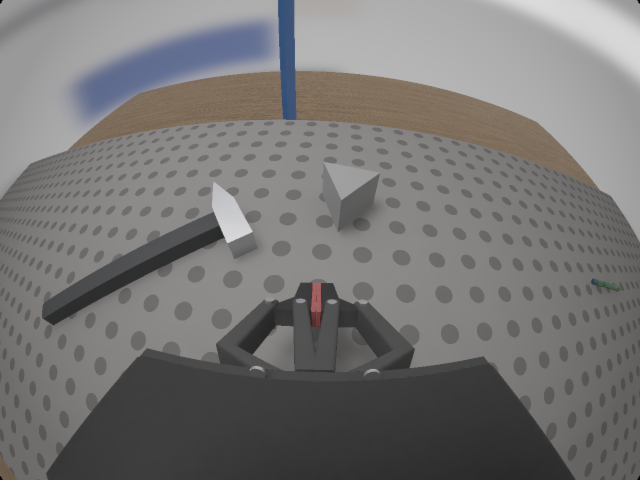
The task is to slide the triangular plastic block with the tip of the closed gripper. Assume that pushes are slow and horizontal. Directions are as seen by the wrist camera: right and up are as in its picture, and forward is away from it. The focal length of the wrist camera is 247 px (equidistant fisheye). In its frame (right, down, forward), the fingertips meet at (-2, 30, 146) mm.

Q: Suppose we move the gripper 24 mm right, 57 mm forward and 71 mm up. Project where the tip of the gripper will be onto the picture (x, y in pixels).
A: (346, 191)

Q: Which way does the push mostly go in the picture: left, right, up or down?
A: up

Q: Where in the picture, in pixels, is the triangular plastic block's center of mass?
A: (346, 193)

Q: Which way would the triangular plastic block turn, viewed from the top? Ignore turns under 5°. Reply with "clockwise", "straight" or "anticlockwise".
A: straight

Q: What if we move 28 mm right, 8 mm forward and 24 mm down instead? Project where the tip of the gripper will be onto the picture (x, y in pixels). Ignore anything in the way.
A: (359, 321)

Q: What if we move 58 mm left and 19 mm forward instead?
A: (234, 282)

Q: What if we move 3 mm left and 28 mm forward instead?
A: (313, 282)

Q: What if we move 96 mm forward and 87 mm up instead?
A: (318, 182)
